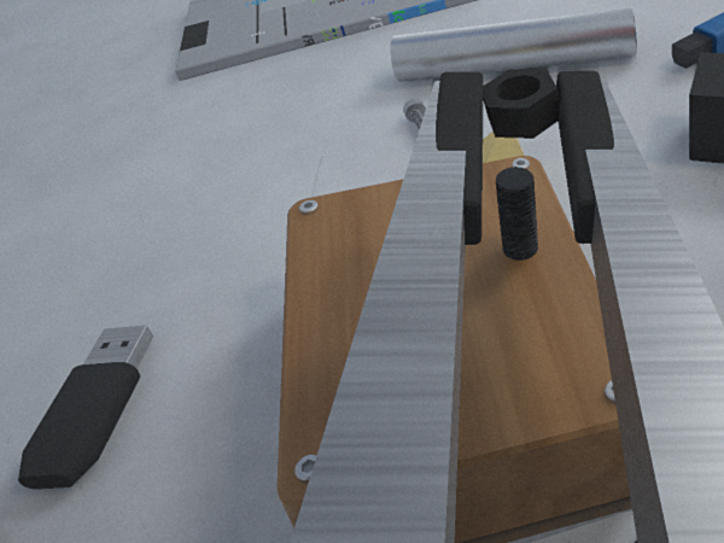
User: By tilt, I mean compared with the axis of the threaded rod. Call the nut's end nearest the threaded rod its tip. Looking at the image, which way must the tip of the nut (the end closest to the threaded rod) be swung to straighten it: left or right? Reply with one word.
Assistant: left

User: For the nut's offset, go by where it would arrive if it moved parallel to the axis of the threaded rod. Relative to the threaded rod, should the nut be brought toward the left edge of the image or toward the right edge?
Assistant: It should be brought toward the left edge.

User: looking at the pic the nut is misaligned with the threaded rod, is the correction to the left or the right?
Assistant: to the left

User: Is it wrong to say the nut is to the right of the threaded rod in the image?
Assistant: No

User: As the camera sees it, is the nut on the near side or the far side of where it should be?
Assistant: the near side

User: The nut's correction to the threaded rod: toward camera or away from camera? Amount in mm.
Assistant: Away from camera, 3.0 mm.
